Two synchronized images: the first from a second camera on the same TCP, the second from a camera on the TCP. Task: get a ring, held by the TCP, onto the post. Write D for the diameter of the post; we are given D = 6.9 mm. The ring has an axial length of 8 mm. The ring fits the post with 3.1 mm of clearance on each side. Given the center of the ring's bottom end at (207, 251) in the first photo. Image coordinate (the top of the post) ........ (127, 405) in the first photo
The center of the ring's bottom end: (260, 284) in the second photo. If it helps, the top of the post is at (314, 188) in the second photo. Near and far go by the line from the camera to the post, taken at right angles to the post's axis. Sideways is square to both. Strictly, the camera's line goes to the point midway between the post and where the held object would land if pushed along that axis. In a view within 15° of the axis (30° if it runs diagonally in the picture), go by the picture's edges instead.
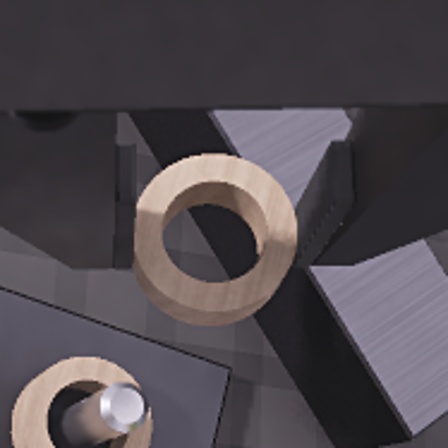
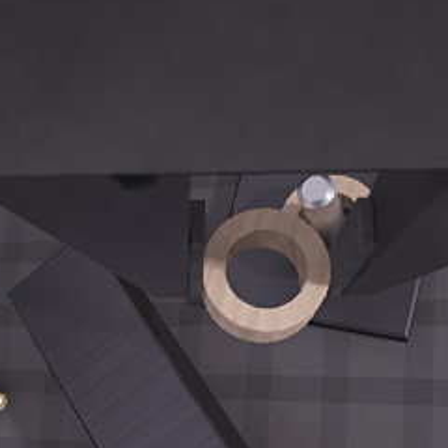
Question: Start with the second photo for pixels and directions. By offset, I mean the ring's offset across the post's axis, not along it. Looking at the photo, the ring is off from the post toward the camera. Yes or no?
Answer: Yes
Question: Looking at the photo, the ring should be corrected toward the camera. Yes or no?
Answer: No
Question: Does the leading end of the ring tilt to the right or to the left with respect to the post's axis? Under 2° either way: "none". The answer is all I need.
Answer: left
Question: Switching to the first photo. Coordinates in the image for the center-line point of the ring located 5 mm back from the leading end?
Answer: (211, 239)
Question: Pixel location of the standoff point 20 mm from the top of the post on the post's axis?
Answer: (184, 380)
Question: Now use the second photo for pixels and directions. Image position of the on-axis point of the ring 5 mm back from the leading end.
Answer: (264, 275)
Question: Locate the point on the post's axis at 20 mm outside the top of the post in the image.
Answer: (295, 138)
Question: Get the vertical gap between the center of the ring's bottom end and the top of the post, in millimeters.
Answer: 8.8 mm
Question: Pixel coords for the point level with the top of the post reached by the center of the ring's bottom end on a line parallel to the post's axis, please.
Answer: (271, 297)
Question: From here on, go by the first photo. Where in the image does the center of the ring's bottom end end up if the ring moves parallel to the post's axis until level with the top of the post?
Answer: (182, 269)
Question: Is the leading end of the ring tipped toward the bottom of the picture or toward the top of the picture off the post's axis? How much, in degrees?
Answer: down, 9°
